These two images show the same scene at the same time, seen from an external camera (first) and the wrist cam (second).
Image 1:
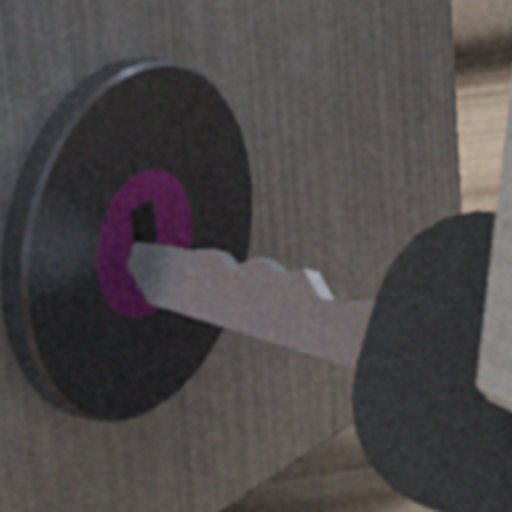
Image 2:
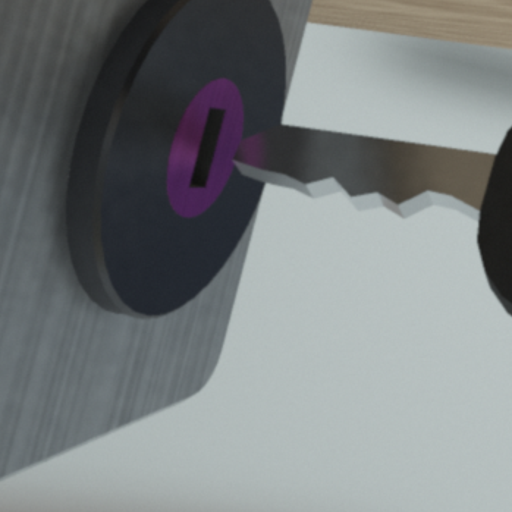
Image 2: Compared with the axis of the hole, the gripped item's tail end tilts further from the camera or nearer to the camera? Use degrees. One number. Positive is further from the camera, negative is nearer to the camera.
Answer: -2.9

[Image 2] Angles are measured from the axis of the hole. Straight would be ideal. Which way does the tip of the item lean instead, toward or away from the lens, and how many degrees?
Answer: Away from the lens, 2.9°

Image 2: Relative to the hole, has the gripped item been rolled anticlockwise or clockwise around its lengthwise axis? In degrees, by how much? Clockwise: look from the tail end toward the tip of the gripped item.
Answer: Clockwise, 29.2°

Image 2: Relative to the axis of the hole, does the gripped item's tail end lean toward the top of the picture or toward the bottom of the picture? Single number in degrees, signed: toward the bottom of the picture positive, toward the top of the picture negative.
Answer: -5.6

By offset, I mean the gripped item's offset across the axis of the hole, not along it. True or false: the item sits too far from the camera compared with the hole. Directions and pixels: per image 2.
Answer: True
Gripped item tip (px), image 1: (139, 256)
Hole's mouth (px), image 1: (144, 243)
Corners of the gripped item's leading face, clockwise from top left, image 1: (134, 242), (151, 246), (144, 269), (127, 266)
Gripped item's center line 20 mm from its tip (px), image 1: (340, 319)
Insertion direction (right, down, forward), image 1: [-0.85, -0.19, 0.50]
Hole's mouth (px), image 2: (207, 147)
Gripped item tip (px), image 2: (241, 157)
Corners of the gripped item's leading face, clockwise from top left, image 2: (240, 141), (250, 156), (242, 174), (232, 159)
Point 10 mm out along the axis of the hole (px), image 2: (314, 174)
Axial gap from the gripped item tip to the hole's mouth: 1.9 mm
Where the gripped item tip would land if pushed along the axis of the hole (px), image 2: (221, 153)
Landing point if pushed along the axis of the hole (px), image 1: (121, 252)

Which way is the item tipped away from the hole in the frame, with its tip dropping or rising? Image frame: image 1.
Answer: rising
